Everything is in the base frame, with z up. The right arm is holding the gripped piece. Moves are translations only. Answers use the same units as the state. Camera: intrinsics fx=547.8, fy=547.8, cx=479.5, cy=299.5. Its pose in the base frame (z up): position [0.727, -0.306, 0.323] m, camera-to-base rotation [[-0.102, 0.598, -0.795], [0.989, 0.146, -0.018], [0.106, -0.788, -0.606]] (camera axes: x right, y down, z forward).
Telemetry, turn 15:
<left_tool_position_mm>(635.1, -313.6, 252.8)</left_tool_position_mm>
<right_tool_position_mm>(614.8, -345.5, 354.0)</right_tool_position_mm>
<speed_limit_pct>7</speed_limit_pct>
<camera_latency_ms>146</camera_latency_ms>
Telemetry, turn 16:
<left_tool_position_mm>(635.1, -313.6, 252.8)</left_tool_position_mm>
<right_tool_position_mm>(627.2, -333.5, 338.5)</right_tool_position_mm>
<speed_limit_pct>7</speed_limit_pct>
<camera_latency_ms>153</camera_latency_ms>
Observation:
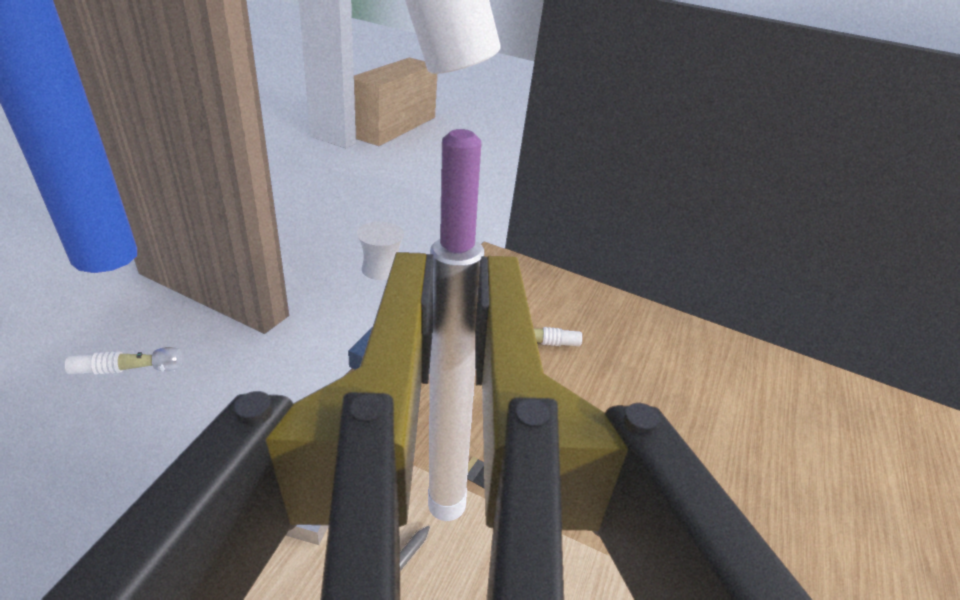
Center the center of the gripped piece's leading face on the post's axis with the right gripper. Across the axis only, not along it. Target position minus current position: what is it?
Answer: (5.0, 0.7, 0.0)
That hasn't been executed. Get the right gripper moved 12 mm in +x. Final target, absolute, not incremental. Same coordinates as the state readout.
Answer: (639.2, -333.5, 338.5)
